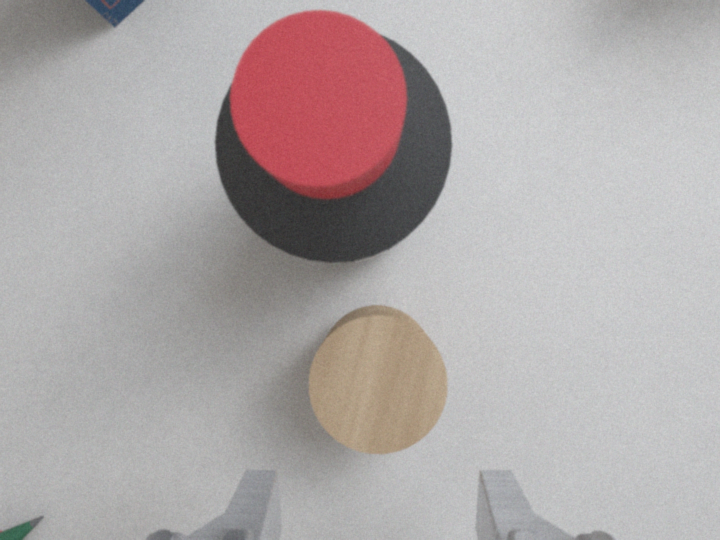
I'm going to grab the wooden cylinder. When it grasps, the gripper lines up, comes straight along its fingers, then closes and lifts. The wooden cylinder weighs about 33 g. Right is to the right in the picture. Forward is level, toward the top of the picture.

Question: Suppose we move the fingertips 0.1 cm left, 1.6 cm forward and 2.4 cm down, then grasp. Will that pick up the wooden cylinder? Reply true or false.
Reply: false

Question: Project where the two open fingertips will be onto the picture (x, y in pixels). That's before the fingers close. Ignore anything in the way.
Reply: (289, 411) and (460, 411)
